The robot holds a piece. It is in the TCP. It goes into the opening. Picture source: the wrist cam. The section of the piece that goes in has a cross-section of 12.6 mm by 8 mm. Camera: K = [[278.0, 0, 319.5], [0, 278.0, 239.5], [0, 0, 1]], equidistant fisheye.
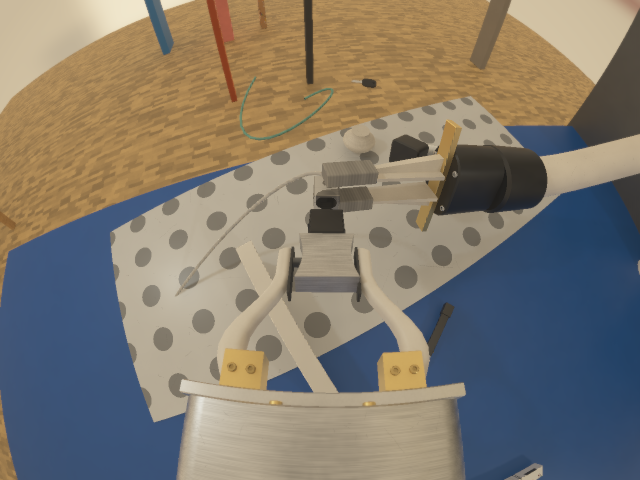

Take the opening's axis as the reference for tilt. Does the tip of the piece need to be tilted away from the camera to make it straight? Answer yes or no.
no
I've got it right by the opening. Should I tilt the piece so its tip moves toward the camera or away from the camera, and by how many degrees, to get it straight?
Tip toward the camera, 9°
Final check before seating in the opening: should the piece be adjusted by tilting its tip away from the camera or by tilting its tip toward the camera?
It should be adjusted by tilting its tip 9° toward the camera.
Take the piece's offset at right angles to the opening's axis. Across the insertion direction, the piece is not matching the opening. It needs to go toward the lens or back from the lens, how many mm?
Toward the lens, 2 mm.
